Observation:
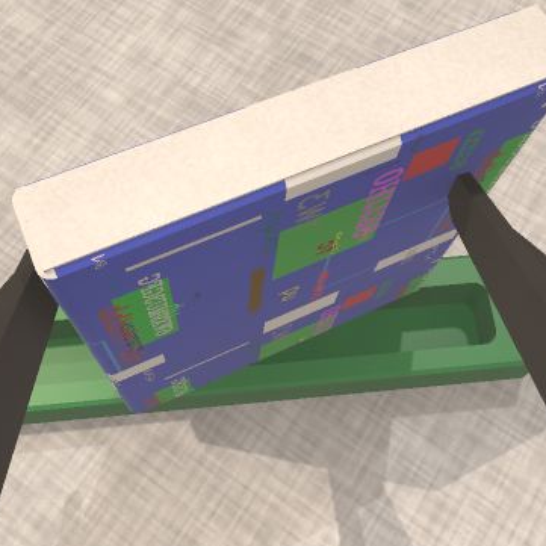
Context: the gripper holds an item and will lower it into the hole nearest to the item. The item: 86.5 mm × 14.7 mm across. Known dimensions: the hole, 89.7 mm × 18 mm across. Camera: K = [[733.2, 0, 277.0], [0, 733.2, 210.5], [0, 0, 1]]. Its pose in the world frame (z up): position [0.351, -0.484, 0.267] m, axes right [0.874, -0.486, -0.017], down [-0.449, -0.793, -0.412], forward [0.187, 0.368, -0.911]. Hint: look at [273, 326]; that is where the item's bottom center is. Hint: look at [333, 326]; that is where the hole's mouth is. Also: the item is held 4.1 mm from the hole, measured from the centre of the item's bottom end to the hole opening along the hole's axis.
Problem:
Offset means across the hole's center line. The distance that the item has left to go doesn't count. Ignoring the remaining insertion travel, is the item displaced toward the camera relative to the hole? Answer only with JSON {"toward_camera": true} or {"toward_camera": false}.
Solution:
{"toward_camera": true}

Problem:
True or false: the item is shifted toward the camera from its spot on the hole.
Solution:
True

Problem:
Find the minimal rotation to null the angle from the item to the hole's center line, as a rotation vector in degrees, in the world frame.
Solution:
[-2, -4, 0]

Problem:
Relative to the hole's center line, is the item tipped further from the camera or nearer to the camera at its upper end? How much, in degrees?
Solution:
further, 1.0°

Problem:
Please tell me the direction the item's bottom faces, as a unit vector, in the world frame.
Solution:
[-0.08, 0.03, -1.00]

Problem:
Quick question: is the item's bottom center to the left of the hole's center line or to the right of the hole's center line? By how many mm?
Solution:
left, 17 mm

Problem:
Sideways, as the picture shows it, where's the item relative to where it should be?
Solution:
Too far left

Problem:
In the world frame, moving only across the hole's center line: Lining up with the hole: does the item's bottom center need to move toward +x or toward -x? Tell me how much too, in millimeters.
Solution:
+x, 15 mm

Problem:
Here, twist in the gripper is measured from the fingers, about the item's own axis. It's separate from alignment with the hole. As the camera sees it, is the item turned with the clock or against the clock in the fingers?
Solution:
against

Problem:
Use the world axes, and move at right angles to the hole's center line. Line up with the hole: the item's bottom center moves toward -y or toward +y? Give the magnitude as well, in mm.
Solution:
-y, 7 mm

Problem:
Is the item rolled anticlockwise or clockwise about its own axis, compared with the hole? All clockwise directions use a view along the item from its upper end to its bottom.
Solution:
anticlockwise

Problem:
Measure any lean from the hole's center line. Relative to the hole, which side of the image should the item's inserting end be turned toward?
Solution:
Right

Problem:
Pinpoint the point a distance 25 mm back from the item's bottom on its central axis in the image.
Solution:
[279, 297]

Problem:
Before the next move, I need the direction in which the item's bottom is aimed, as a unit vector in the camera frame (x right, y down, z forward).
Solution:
[-0.06, 0.42, 0.90]

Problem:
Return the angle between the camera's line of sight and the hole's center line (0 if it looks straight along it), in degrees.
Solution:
15.7°

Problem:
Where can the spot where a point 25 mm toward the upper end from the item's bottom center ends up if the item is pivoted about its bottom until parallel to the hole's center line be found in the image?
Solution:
[271, 298]

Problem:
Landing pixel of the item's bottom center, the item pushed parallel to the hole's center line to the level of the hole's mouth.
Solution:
[273, 330]
